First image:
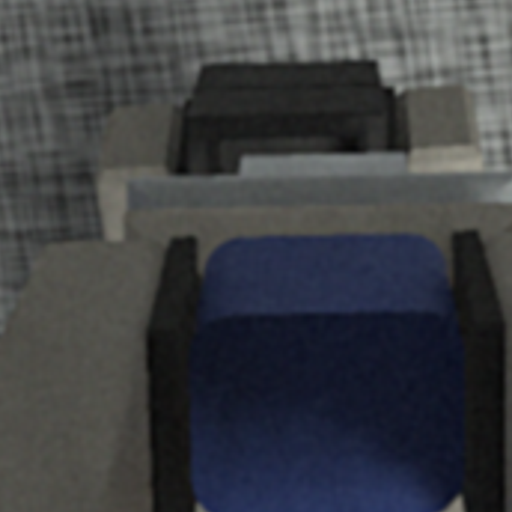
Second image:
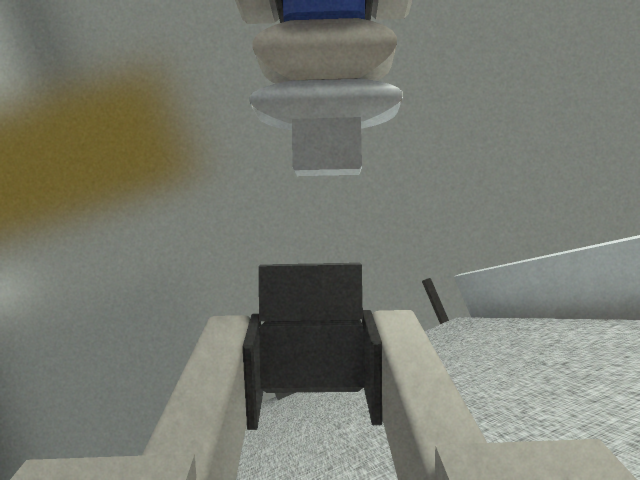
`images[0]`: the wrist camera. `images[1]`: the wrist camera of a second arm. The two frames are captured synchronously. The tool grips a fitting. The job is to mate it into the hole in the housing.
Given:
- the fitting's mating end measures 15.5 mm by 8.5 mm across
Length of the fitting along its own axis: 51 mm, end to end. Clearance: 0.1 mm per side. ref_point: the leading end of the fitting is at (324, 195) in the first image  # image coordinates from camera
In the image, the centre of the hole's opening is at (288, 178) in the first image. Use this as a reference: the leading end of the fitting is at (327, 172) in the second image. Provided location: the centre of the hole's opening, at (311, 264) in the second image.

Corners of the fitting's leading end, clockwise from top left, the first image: (246, 156), (400, 153), (401, 233), (248, 236)
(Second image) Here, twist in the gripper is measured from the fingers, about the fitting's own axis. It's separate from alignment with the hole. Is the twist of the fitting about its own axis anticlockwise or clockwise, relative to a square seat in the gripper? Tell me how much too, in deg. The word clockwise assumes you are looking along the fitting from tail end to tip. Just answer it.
0 deg
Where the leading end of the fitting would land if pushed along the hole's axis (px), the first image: (323, 137)
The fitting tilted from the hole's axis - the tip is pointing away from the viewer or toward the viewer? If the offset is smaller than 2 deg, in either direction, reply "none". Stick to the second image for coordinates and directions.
none
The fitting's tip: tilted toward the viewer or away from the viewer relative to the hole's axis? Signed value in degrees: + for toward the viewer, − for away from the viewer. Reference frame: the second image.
0
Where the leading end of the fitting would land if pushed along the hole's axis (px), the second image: (329, 264)
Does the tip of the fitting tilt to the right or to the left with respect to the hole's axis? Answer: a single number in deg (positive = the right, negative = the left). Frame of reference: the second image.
0
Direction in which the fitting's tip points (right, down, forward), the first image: [-0.04, -0.20, 0.98]
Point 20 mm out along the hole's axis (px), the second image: (309, 174)
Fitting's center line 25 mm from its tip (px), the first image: (325, 285)
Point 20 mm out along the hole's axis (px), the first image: (284, 237)
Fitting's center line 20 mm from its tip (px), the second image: (325, 87)
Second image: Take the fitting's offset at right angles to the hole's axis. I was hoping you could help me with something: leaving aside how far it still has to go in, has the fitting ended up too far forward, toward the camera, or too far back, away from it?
back
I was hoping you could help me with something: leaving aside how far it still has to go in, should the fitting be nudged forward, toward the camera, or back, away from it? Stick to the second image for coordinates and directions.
forward
